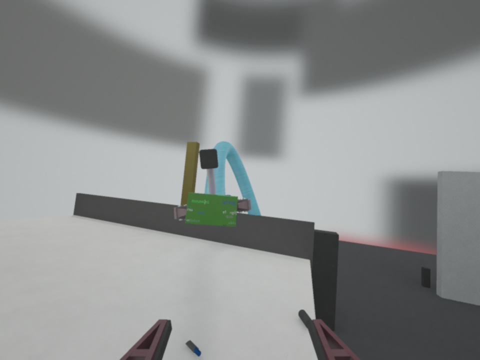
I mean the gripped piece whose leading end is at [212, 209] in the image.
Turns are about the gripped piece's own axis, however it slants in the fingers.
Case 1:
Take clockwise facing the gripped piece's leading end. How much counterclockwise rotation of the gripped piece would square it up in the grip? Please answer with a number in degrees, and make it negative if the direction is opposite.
+11

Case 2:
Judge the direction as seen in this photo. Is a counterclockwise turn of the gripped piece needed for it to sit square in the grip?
Yes
